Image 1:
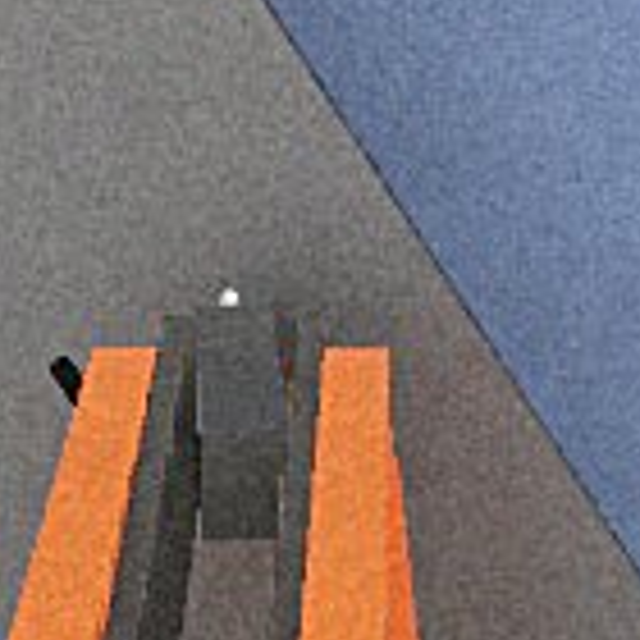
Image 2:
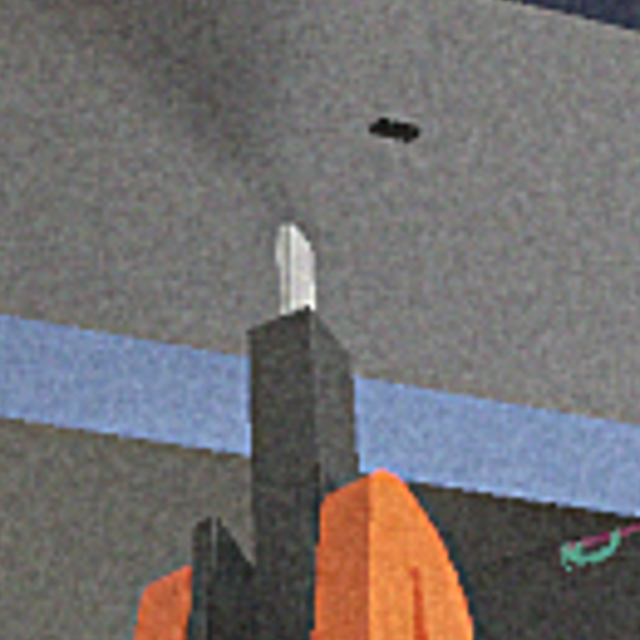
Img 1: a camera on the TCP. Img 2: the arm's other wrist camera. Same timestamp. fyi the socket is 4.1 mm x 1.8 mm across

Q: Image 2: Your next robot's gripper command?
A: Tilt the gripped fitting's back end 8 degrees right and 7 degrees to the far side, pivoting on its tip. Twist it 33 degrees counterclockwise, as seen from its back end. Move the gripped fitting 9.0 mm right and 8.1 mm to the near side. Then guide it straight in.
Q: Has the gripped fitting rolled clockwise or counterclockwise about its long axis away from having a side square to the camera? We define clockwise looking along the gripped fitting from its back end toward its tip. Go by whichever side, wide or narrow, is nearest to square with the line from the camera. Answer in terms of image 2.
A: Counterclockwise
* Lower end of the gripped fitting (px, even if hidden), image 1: (229, 314)
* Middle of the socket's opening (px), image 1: (72, 382)
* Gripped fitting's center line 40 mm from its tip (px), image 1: (245, 476)
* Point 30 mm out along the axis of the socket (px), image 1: (6, 434)
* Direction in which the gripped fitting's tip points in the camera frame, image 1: [-0.09, -0.22, 0.97]
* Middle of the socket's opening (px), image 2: (395, 130)
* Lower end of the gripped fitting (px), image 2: (294, 236)
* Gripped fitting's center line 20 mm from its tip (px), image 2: (305, 455)
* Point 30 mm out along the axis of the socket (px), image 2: (495, 484)
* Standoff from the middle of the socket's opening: 0.4 mm
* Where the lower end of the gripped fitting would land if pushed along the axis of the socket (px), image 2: (293, 232)
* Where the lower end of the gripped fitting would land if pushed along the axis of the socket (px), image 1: (230, 314)
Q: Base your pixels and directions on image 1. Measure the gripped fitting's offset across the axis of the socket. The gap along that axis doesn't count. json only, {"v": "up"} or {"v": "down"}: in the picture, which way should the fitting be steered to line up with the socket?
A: {"v": "down"}
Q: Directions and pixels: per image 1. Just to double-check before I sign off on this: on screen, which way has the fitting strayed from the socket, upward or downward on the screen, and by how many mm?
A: Upward, 4.8 mm
